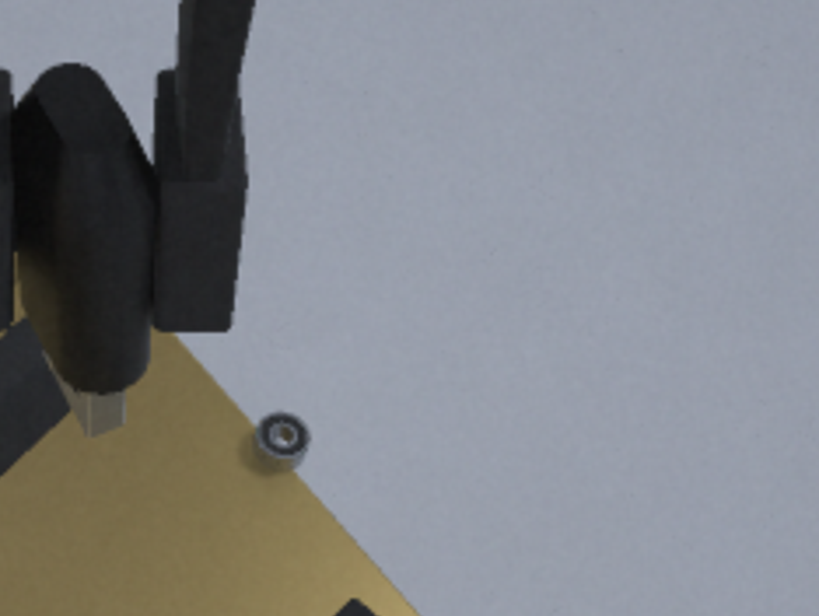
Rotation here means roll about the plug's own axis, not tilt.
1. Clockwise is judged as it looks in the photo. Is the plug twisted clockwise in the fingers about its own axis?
No
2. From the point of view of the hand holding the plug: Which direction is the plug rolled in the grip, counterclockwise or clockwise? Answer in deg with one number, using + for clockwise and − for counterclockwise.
-24.5
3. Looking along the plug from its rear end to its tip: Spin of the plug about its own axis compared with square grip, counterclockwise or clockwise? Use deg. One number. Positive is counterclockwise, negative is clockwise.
24.5
